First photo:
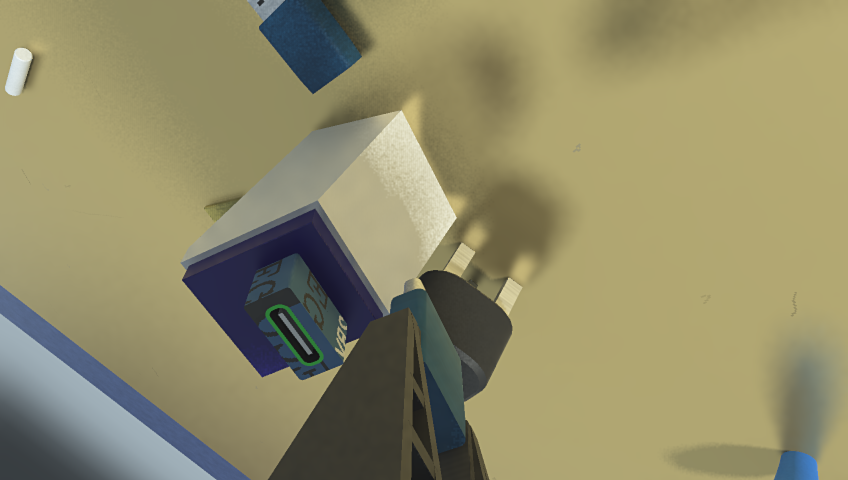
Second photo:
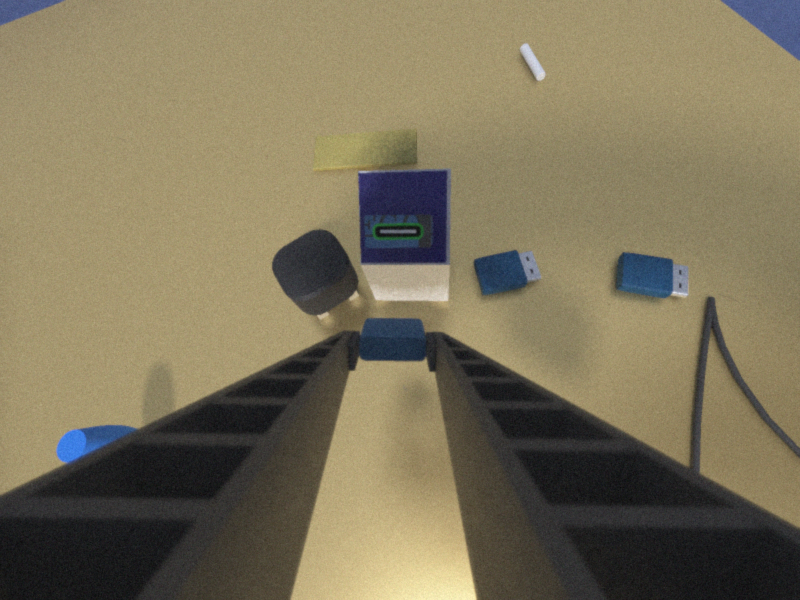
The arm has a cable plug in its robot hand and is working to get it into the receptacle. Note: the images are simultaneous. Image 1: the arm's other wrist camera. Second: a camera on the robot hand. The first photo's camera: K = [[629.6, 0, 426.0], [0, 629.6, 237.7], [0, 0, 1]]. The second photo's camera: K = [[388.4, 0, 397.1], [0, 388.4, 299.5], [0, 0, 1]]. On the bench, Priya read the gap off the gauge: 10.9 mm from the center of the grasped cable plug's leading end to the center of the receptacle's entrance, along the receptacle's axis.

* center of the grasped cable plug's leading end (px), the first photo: (426, 311)
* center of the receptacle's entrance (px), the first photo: (295, 336)
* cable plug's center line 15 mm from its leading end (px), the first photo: (426, 346)
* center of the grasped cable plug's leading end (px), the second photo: (393, 322)
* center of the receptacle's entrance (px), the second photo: (397, 231)
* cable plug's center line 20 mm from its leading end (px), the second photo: (393, 336)
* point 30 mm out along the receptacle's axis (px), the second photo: (388, 233)
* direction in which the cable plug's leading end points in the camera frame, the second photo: [0.00, -0.19, 0.98]
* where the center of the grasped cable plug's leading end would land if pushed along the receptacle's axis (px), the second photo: (396, 316)
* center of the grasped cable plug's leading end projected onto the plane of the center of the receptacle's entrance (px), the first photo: (424, 285)

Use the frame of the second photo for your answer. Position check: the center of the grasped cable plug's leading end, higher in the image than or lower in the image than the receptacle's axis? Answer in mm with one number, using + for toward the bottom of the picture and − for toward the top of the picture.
38.0

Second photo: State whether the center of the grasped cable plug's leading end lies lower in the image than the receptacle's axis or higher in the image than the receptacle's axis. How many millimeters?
lower, 38.0 mm

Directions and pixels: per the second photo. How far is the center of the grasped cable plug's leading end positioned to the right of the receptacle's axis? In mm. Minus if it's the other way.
-0.4

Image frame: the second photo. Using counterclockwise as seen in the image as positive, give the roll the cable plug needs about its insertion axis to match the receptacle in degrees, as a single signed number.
2

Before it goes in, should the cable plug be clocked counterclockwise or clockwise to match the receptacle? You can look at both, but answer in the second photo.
counterclockwise

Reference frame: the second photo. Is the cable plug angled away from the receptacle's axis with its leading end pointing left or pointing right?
left

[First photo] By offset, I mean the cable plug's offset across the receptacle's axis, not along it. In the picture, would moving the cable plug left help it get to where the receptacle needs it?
Yes

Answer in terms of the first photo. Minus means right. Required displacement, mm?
32.7 mm
